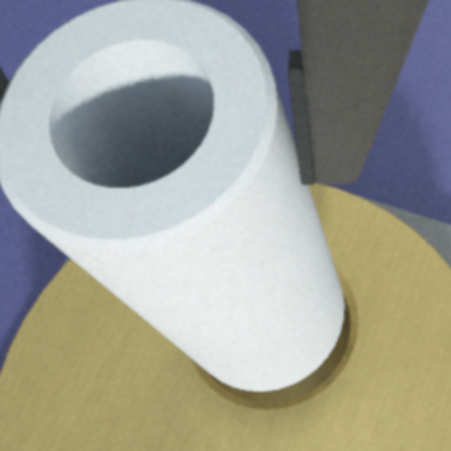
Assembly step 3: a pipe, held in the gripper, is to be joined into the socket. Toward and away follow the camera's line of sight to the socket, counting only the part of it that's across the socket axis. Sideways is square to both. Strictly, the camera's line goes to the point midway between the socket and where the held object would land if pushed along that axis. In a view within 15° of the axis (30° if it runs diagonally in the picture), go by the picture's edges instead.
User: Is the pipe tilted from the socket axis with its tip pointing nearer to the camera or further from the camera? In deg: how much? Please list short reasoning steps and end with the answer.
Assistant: Tip at (264,309)
50 mm back along its center line: (215,237)
If it were straight, that would be at (229,217)
The difference has a component of 12.8 px nearer to the camera
At about 4.85 px/mm, that's 12.8 / 4.85 = 2.6 mm
Its upper end leans asin(2.6 / 50) = 3° that way, so its tip points further from the camera
=> Further, 3°
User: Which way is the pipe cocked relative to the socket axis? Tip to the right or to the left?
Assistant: Right
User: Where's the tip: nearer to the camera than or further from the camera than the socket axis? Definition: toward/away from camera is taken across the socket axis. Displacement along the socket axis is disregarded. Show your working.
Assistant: Tip at (264,309), socket at (272,322)
Gap along the axis ≈ 14.3 mm
Pushed straight in, it lands at (271,328)
Its miss has a component of 5.5 px nearer to the camera
Scale that way ≈ 3.77 px/mm
Offset = 5.5 / 3.77 = 1.5 mm
=> Nearer
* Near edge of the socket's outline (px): (299,394)
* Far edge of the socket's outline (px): (247,255)
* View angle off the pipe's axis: 18°
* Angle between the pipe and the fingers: 8°
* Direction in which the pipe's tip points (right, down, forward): [0.07, 0.41, 0.91]
